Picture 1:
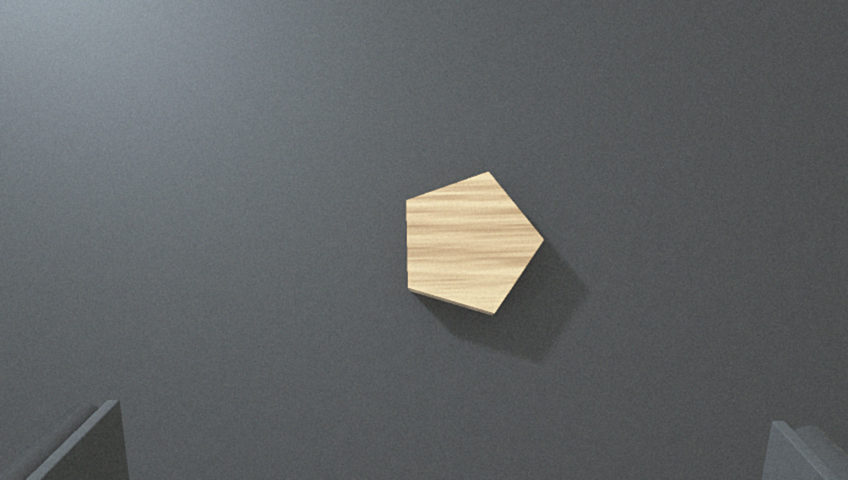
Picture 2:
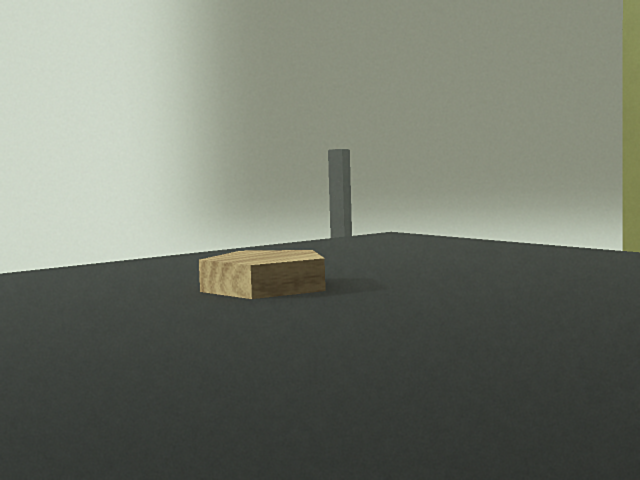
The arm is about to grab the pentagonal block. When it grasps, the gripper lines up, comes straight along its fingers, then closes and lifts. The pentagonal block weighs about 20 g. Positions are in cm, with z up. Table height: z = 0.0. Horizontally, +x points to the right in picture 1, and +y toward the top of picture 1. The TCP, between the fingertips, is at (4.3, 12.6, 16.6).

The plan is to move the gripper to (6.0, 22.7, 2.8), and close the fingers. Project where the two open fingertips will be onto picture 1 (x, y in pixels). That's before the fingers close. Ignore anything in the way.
(357, 136) and (605, 140)

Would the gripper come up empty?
Yes
